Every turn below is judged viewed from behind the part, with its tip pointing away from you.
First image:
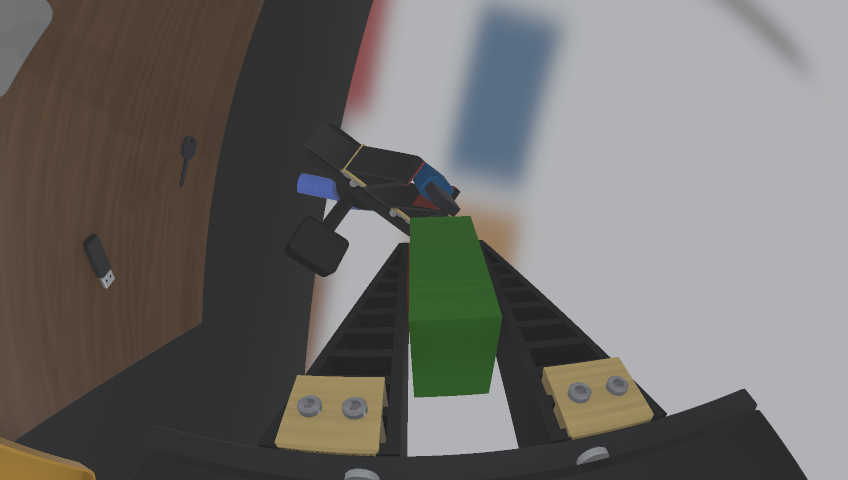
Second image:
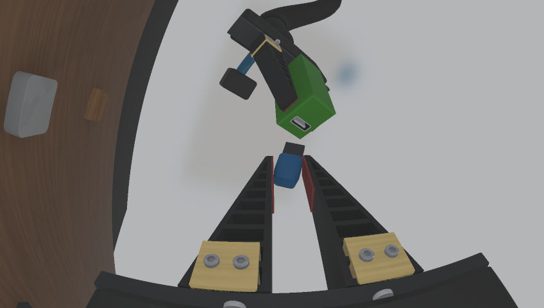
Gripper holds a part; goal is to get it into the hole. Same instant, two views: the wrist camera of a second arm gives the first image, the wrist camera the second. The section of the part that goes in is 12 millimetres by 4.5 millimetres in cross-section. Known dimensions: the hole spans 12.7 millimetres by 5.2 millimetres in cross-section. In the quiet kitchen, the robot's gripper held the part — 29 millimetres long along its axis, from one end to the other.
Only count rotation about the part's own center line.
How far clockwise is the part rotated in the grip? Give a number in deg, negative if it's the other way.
1
